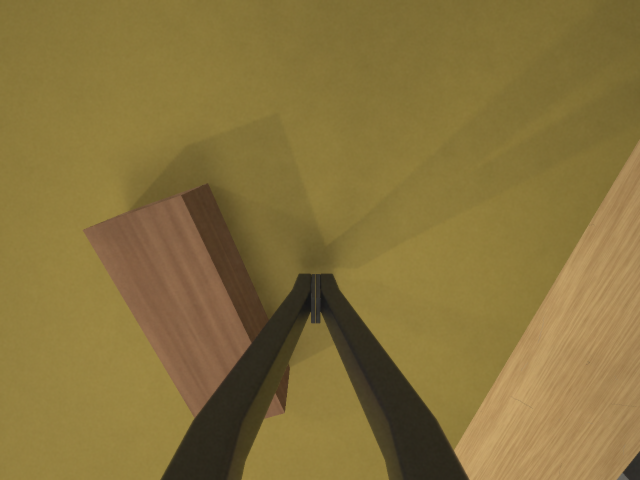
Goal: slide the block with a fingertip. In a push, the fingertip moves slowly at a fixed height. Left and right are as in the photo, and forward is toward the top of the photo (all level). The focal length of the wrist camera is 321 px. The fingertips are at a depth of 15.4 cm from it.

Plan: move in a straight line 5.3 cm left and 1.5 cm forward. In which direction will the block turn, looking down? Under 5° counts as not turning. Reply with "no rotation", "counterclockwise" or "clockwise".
counterclockwise

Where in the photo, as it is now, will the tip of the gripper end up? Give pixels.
(202, 256)

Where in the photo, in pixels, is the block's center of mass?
(206, 312)

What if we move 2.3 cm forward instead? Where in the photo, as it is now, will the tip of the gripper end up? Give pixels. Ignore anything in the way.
(315, 239)

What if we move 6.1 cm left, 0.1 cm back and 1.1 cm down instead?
(195, 276)

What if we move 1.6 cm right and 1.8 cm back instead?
(348, 317)

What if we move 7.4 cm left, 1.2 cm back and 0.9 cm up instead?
(155, 318)

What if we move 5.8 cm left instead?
(193, 285)
